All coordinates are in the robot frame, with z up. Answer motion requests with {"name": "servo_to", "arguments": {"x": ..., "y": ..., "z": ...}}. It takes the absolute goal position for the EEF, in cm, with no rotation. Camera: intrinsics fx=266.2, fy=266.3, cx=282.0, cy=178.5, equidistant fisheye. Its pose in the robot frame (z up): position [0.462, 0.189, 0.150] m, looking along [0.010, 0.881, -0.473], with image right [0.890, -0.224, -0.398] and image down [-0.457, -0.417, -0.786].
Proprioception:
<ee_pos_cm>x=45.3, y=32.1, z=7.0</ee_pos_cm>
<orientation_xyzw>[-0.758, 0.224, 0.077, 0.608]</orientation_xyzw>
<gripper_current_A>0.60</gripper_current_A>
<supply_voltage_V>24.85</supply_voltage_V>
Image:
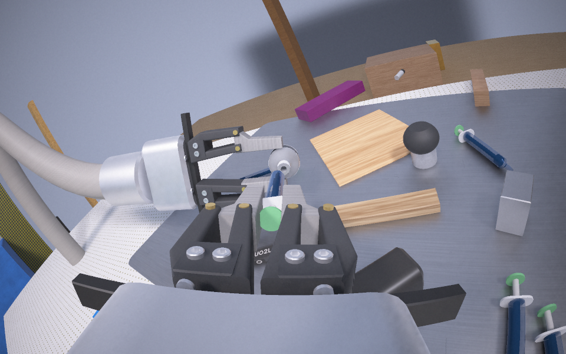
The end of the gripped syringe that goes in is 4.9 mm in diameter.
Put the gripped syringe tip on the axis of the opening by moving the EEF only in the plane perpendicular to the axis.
{"name": "servo_to", "arguments": {"x": 45.7, "y": 32.0, "z": 6.8}}
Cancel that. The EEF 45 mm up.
{"name": "servo_to", "arguments": {"x": 45.3, "y": 32.1, "z": 11.5}}
